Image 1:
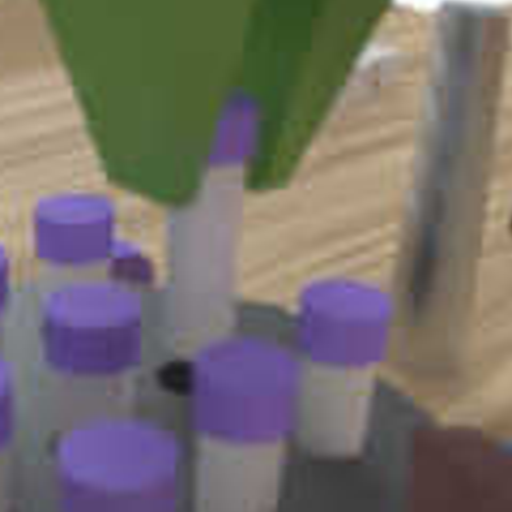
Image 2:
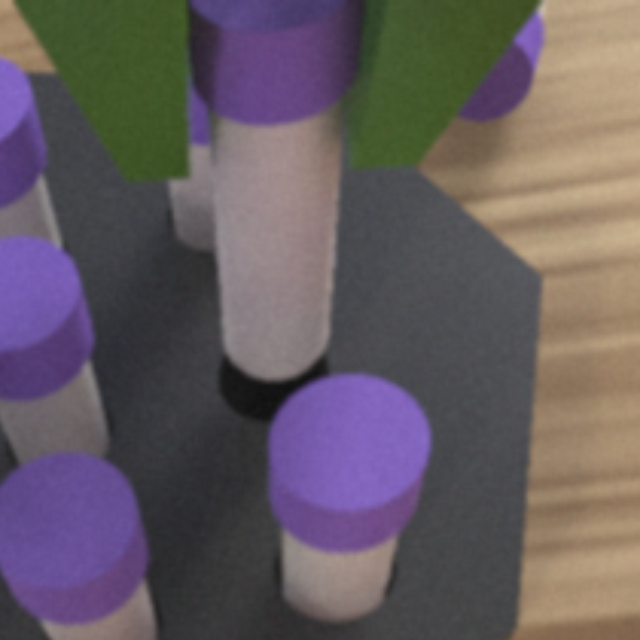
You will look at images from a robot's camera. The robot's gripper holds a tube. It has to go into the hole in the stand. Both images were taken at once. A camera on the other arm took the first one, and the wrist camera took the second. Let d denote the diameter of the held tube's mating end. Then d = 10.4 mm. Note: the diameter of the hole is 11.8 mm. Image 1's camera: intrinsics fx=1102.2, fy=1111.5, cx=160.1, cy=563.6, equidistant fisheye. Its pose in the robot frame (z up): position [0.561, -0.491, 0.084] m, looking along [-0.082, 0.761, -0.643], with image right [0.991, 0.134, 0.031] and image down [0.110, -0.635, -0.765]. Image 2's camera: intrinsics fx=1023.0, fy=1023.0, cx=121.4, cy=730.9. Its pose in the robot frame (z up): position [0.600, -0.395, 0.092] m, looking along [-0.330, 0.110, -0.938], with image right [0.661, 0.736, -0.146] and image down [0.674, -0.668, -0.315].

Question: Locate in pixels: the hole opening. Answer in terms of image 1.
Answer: (193, 376)
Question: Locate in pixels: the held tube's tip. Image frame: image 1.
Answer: (197, 346)
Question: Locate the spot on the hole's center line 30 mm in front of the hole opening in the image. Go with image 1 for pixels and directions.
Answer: (203, 190)
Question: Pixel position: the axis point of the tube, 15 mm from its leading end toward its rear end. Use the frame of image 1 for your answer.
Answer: (202, 254)
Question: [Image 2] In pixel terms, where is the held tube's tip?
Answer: (276, 341)
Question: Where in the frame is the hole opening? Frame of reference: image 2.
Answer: (272, 374)
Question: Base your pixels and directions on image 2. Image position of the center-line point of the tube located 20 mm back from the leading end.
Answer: (275, 180)
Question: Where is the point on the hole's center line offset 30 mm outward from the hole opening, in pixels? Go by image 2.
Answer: (269, 130)
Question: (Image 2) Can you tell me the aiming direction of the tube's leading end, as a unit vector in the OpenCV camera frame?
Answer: [0.14, 0.31, 0.94]
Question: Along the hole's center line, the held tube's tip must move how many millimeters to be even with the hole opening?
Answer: 5 mm
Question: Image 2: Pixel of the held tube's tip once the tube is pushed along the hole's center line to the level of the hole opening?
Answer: (276, 374)
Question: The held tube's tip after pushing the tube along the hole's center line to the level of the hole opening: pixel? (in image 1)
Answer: (195, 376)
